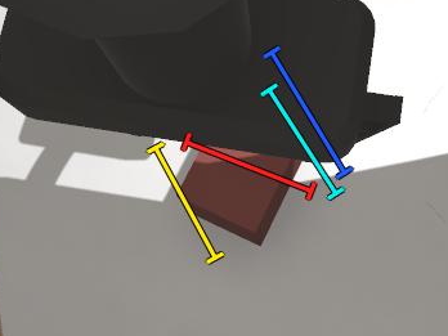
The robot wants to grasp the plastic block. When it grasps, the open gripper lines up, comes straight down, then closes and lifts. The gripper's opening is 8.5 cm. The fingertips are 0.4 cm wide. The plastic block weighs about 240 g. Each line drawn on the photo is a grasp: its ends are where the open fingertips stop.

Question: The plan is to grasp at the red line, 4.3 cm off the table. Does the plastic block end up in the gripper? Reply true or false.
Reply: true
